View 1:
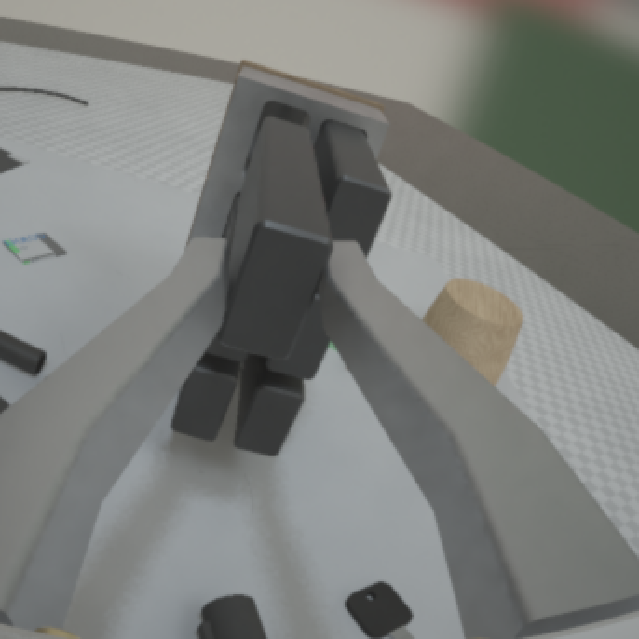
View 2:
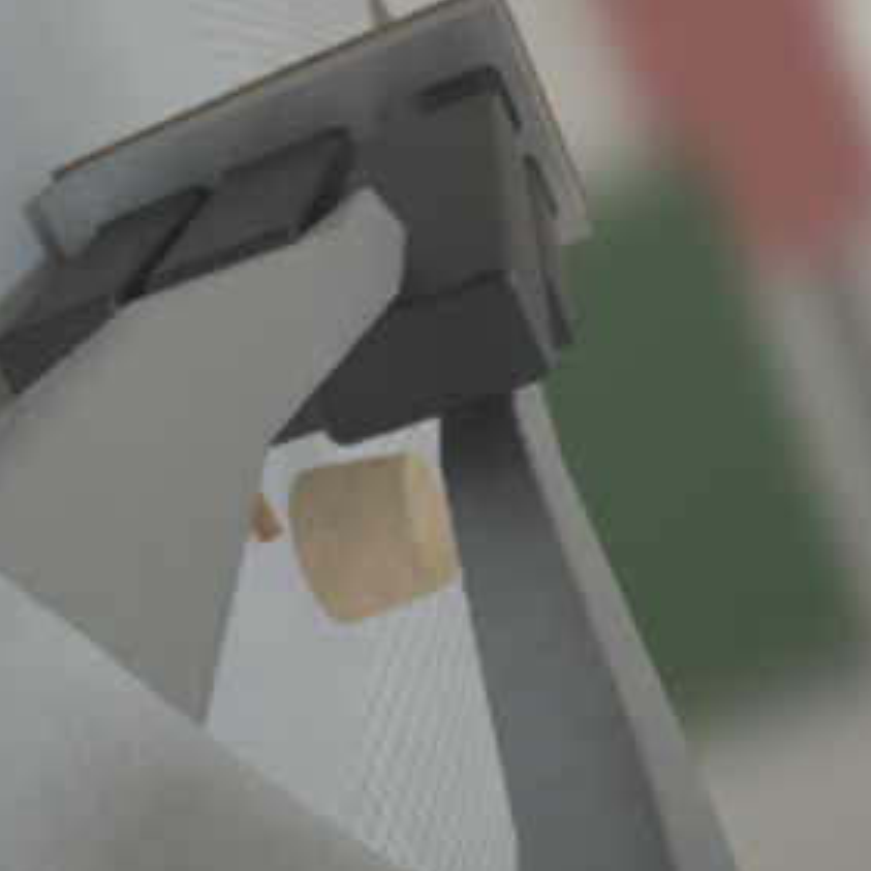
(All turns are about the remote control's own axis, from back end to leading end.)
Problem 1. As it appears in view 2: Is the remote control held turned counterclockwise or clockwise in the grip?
Clockwise
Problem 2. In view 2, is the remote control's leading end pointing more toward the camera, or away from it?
Away
